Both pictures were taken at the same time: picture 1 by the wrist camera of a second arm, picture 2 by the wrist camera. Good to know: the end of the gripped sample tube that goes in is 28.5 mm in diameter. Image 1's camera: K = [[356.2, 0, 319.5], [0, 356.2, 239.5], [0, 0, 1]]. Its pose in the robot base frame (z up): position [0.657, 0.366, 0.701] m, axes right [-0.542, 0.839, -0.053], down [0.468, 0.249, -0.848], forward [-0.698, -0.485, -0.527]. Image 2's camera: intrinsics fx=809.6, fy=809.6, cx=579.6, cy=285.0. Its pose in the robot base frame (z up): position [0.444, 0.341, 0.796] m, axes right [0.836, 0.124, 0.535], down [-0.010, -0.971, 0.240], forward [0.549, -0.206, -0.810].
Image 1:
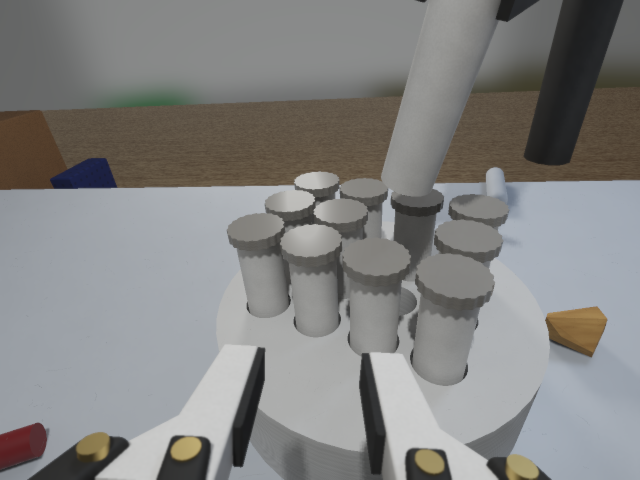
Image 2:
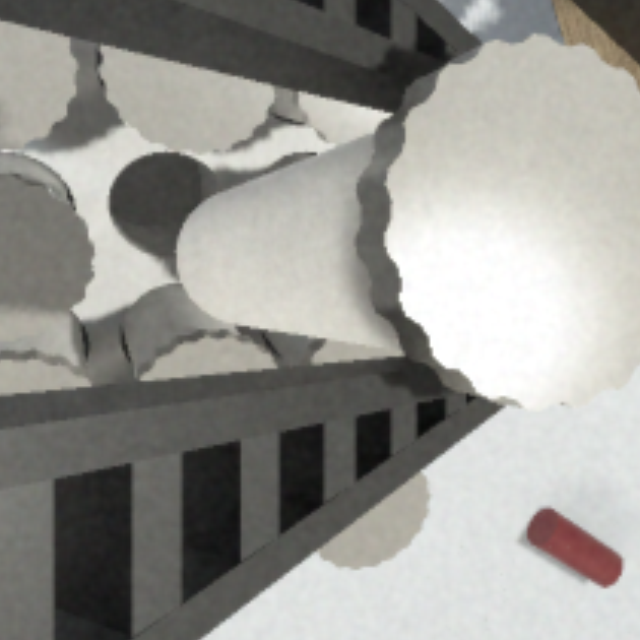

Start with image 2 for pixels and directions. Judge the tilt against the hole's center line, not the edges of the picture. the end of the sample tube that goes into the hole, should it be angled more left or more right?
right
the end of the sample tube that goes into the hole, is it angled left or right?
left
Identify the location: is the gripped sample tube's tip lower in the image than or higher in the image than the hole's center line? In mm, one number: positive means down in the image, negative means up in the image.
-3.2
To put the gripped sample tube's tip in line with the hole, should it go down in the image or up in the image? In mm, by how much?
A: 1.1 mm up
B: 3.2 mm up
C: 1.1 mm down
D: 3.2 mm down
D
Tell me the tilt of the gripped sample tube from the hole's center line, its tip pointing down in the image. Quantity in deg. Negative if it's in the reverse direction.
13.3
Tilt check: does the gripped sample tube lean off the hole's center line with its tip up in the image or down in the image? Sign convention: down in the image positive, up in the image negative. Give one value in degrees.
13.3
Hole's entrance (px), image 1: (393,299)
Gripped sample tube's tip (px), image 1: (406,183)
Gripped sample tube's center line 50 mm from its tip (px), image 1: (436,90)
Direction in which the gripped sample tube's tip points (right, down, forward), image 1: [-0.12, 0.74, 0.66]
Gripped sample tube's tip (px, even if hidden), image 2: (250,257)
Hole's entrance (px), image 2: (169,205)
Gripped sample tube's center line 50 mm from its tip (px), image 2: (333,248)
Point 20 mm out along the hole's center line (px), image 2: (178,217)
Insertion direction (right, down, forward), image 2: [-0.54, -0.24, 0.81]
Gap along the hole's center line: 90.0 mm
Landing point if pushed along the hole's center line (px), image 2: (188,193)
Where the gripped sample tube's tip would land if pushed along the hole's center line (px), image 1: (396,305)
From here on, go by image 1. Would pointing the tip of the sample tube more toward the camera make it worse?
No
